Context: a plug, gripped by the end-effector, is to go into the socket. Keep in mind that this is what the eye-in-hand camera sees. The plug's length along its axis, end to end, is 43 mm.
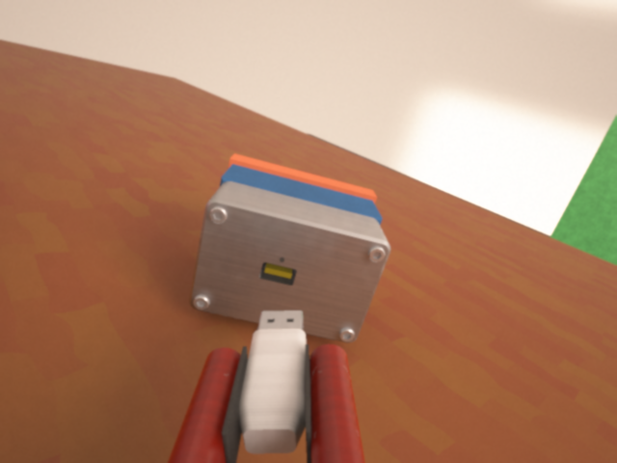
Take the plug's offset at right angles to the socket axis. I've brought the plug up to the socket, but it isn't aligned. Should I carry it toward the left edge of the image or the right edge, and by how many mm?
The left edge, 3.4 mm
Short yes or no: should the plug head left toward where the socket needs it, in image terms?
Yes
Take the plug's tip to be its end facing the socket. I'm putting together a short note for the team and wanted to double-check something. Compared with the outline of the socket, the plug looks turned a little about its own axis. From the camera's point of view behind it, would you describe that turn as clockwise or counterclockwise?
Counterclockwise
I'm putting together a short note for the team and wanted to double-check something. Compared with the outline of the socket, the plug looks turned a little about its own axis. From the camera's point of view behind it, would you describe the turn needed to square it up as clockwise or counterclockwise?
Clockwise
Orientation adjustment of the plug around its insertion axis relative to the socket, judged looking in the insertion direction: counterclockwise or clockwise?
clockwise
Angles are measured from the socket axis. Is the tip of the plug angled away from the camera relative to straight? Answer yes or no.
no
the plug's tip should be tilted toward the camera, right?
no
